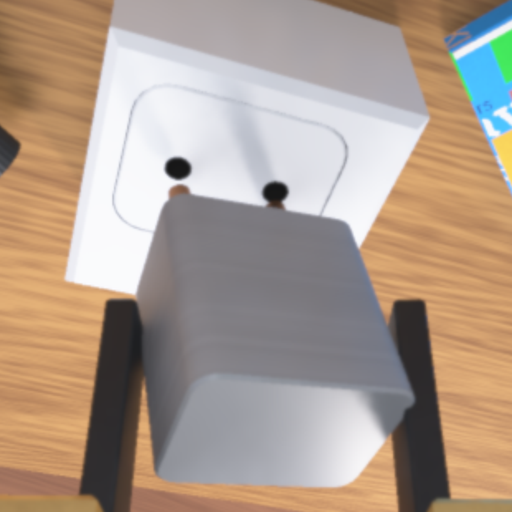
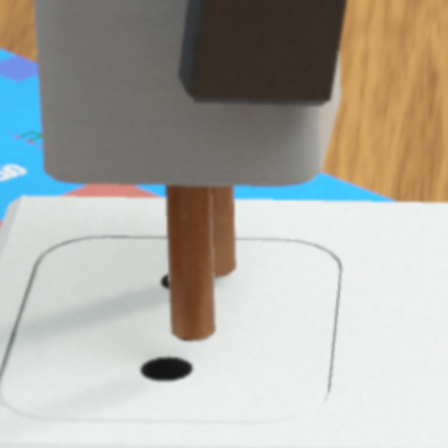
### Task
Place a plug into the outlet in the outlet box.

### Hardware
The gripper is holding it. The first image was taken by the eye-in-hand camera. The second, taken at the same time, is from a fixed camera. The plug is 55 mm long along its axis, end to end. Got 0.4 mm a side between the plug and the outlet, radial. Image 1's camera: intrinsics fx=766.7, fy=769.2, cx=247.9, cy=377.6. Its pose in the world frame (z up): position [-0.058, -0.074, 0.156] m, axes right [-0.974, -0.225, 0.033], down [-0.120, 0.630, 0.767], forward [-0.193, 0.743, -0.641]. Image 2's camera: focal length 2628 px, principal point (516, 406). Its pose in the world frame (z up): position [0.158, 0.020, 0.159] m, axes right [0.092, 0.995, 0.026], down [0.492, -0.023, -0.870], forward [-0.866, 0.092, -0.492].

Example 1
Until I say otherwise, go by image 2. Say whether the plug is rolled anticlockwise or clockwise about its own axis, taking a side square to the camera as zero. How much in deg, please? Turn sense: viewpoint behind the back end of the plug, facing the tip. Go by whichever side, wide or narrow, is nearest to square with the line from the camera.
clockwise, 7°
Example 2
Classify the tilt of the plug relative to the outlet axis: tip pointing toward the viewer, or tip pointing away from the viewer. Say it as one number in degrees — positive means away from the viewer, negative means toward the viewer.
-8
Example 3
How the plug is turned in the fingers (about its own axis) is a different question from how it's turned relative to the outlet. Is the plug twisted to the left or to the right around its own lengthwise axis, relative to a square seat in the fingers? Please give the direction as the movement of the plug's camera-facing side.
left
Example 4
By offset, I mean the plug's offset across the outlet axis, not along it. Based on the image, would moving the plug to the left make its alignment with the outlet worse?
No
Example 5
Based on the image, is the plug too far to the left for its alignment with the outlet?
No
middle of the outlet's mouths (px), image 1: (227, 180)
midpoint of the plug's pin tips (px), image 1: (227, 200)
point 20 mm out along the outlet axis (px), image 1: (229, 251)
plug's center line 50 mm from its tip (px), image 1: (277, 413)
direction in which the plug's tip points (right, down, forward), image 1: [-0.16, -0.78, 0.61]
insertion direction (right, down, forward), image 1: [-0.03, -0.77, 0.64]
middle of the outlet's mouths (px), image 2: (176, 323)
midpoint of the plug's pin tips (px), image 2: (204, 303)
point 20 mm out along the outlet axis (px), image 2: (168, 140)
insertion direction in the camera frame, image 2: [-0.03, 0.87, 0.49]
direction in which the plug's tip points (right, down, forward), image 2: [-0.01, 0.93, 0.37]
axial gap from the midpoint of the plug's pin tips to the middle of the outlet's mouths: 2 mm
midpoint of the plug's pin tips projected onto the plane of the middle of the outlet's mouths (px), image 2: (205, 320)
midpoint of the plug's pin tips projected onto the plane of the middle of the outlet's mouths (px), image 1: (227, 193)
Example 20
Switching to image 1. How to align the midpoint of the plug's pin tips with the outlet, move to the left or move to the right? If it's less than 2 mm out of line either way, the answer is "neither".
neither
